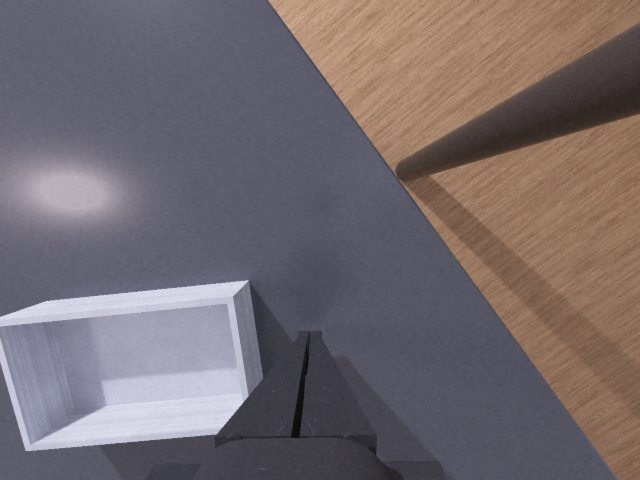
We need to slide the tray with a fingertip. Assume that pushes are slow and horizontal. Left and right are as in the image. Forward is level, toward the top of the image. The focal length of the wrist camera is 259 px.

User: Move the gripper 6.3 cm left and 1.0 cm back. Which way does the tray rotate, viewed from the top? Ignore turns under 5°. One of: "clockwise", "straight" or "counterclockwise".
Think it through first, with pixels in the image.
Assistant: The push goes from [310, 336] to [216, 350].
In the image, it goes mostly left.
The center of mass is at [148, 356]. Projected to the push's height, it's at [144, 359].
The push's line passes through the center of mass.
Pushing left, through the center of mass, slides it with almost no turn.
Answer: straight

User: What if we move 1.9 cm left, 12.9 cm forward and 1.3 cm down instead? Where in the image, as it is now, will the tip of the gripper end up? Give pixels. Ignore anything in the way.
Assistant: [281, 140]
